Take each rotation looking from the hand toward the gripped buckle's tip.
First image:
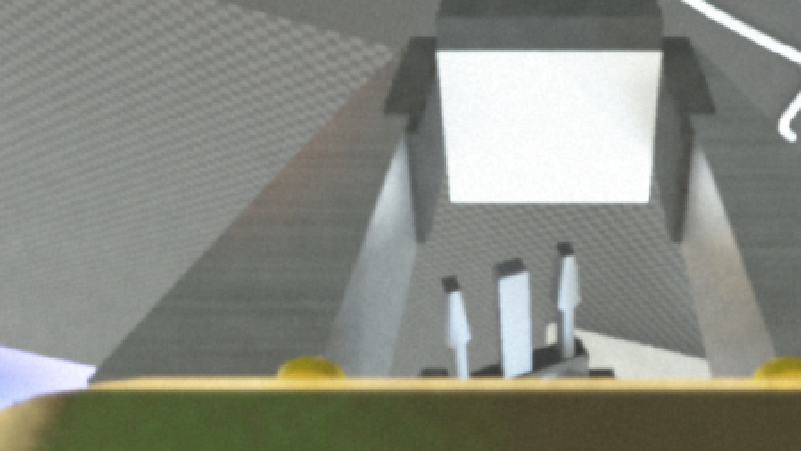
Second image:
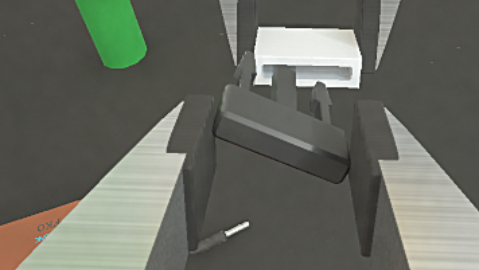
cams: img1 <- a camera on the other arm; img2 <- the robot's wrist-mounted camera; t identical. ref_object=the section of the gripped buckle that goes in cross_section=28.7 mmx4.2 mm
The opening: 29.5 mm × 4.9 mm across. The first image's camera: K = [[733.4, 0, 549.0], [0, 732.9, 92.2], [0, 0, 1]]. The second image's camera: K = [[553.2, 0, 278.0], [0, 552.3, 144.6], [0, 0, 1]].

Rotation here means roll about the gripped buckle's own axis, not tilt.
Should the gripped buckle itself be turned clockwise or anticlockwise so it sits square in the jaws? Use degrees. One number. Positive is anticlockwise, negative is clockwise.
23

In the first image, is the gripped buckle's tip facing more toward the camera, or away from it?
Toward

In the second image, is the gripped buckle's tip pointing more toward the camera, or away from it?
Away
